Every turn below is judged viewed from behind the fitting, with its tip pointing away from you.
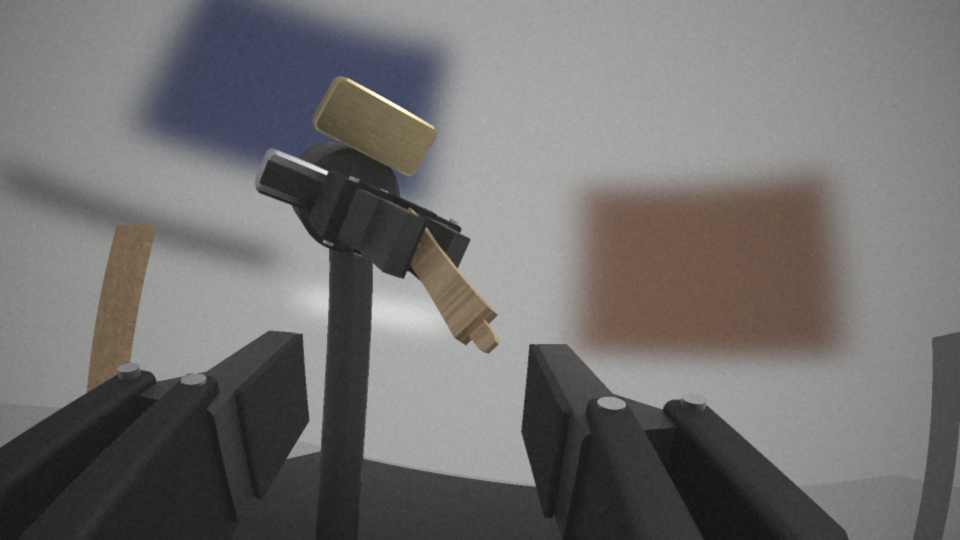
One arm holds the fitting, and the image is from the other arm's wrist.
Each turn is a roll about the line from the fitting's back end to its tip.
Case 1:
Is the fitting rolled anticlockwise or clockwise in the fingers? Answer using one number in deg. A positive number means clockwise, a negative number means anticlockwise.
-18

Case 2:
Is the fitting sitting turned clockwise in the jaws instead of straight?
No
